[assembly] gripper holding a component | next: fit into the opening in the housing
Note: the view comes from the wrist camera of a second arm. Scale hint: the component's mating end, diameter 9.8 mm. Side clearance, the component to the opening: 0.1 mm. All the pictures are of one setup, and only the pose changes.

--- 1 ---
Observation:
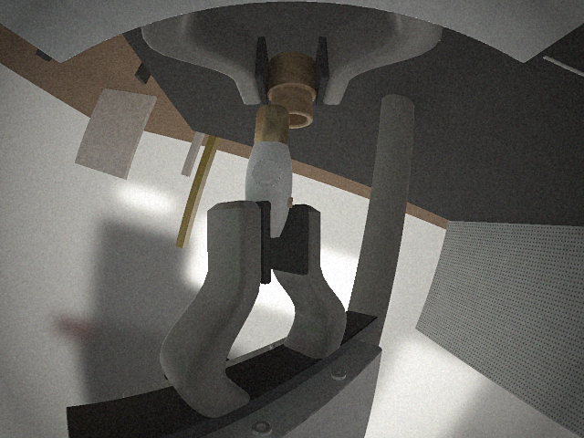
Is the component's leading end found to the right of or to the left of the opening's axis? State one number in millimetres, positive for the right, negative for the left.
-6
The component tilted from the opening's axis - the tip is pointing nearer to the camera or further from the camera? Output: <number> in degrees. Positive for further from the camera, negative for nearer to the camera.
-2
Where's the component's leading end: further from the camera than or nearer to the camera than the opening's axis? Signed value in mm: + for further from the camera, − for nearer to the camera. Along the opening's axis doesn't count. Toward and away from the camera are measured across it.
-9
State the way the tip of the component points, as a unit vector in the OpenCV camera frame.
[0.05, -1.00, -0.02]

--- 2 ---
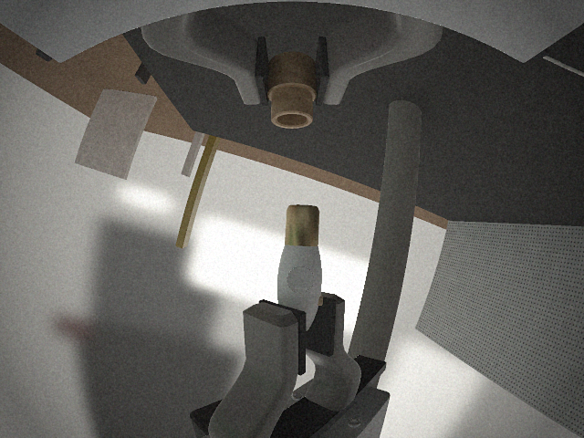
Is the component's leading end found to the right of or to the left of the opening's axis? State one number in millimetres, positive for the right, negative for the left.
3
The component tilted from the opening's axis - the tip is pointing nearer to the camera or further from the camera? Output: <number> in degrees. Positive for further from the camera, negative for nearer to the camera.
3
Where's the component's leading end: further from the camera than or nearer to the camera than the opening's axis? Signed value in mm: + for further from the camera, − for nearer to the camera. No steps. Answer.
-4
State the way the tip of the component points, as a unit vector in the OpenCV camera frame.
[0.05, -1.00, 0.06]

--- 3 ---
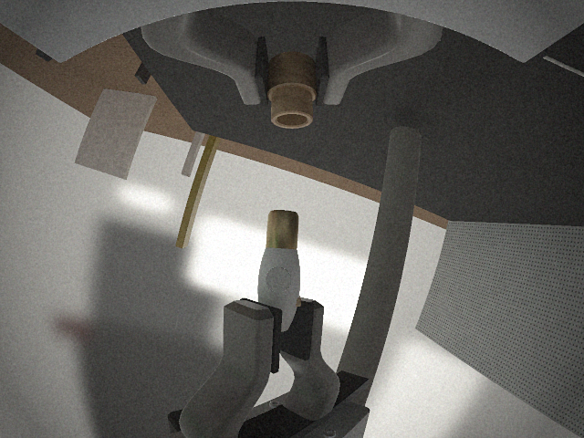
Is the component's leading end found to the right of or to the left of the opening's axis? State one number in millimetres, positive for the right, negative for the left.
-3
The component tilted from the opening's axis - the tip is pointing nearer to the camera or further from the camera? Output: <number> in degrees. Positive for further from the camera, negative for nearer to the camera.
7
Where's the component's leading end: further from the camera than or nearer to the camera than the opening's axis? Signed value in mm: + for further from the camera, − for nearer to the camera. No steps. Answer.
1
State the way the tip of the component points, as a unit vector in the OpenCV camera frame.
[0.06, -0.99, 0.14]

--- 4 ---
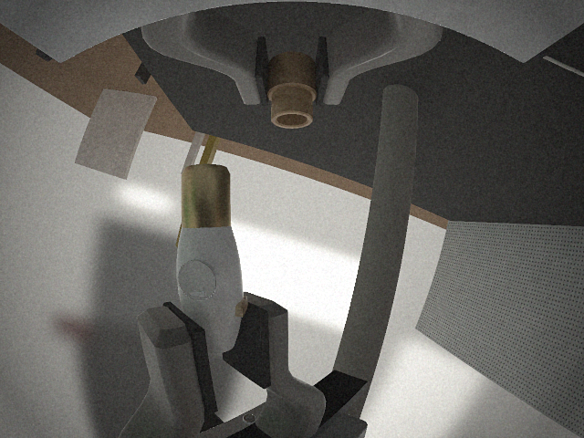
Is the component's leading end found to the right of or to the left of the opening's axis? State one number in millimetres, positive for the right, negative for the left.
-21
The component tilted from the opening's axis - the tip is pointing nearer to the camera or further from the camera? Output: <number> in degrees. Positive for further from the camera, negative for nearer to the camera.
-2
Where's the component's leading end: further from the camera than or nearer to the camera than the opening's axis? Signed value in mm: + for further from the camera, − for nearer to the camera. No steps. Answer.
-28
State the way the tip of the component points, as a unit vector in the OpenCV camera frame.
[-0.02, -1.00, -0.02]

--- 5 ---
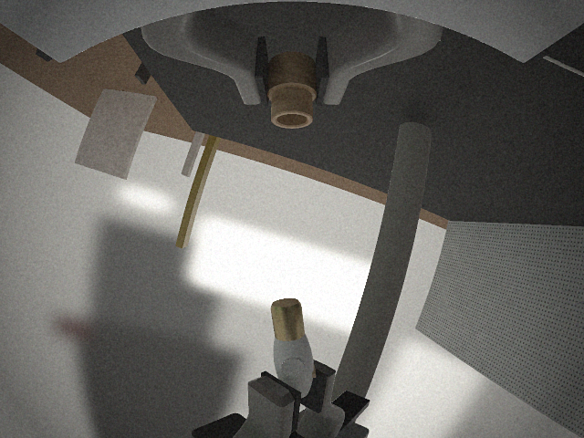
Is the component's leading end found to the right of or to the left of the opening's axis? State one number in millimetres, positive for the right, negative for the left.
-2
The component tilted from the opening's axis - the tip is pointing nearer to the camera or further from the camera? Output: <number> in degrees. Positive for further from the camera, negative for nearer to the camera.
0
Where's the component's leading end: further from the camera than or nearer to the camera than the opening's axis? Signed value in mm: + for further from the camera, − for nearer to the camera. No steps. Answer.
-2
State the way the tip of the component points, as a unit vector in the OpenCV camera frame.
[-0.12, -0.99, 0.02]

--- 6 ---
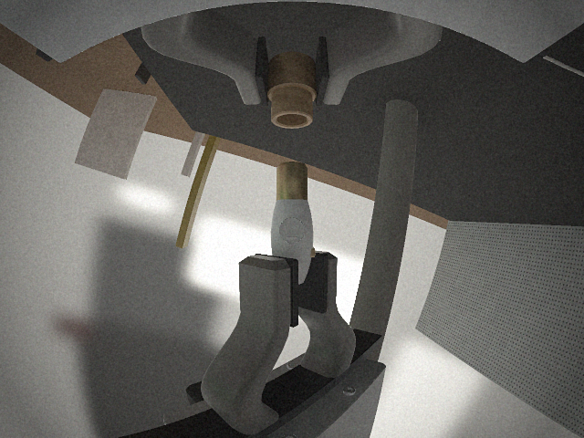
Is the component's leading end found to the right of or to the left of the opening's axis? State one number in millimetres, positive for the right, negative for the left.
0
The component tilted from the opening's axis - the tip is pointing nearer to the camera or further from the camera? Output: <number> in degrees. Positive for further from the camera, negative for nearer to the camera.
0
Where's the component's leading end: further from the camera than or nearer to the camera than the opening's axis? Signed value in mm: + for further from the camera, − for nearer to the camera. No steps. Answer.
0
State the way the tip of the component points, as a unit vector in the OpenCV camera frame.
[0.00, -1.00, 0.02]

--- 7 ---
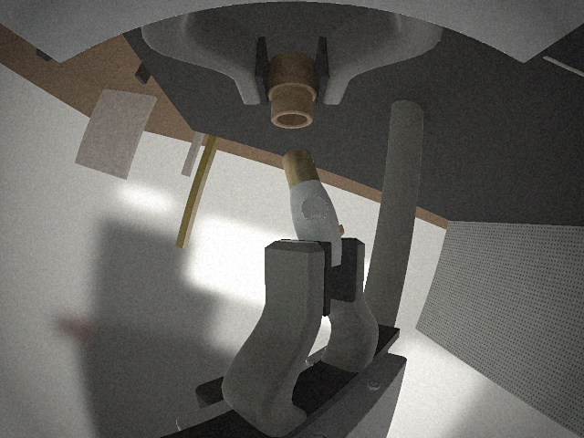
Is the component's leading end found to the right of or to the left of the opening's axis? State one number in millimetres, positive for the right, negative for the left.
1
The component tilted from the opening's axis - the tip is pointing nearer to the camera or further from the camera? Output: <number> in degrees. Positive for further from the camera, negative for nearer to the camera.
12
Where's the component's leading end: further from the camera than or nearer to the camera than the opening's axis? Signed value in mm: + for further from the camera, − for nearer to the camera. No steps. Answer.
1
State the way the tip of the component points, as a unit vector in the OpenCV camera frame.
[-0.25, -0.94, 0.22]

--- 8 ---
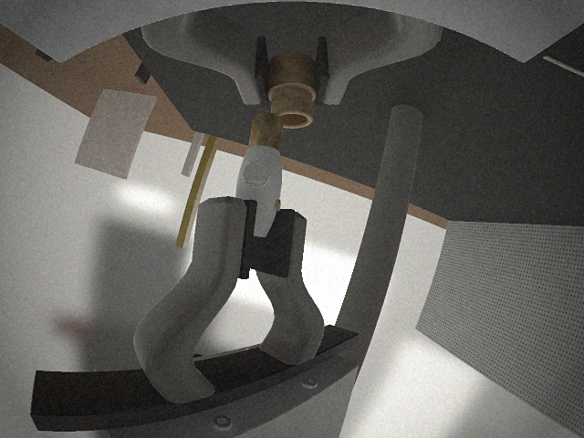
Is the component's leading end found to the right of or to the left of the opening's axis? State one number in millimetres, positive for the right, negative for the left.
-7
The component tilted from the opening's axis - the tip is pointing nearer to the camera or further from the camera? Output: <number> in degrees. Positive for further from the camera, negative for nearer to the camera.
4
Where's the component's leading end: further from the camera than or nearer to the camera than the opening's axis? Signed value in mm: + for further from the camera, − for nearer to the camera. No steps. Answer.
-3
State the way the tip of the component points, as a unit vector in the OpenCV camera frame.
[0.11, -0.99, 0.08]
